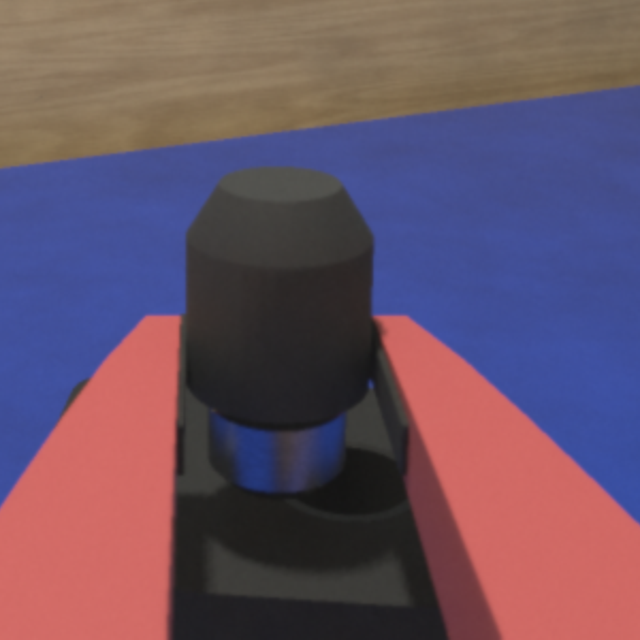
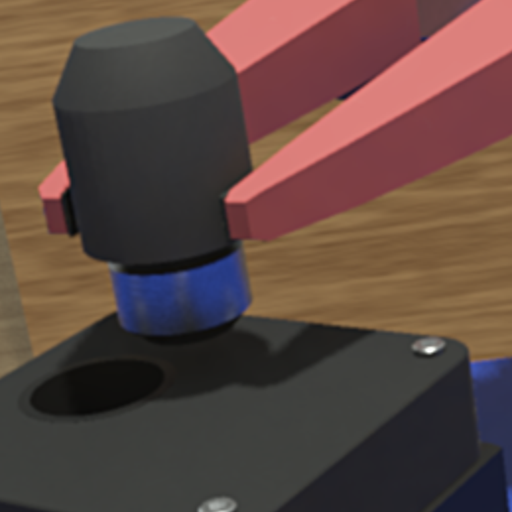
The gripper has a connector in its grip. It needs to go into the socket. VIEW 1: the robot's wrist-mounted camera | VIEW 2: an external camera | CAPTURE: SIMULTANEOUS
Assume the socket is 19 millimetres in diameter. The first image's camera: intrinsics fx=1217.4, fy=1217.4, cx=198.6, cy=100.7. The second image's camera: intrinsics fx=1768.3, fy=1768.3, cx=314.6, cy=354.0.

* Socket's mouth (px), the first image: (346,479)
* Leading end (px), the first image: (275,474)
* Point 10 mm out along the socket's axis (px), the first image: (348,416)
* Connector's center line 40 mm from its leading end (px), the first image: (280,193)
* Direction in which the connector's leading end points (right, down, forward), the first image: [0.00, 0.98, 0.22]
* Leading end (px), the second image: (189,326)
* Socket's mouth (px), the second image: (97,387)
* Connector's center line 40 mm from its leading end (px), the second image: (136,43)
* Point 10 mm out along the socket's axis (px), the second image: (83,320)
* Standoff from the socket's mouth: 0.0060 m
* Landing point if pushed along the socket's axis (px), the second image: (196,366)
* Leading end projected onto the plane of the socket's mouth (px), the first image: (275,513)
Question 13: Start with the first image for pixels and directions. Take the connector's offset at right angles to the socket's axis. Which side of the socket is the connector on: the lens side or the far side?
the lens side
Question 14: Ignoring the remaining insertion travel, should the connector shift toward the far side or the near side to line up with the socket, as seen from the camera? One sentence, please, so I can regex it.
It should shift toward the far side.
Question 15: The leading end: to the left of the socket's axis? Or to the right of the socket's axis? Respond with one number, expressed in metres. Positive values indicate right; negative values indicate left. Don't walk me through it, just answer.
-0.0099
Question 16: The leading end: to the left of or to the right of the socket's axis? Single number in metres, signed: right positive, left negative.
-0.0099
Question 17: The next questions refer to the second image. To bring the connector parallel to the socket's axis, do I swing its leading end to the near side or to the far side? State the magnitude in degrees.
0°
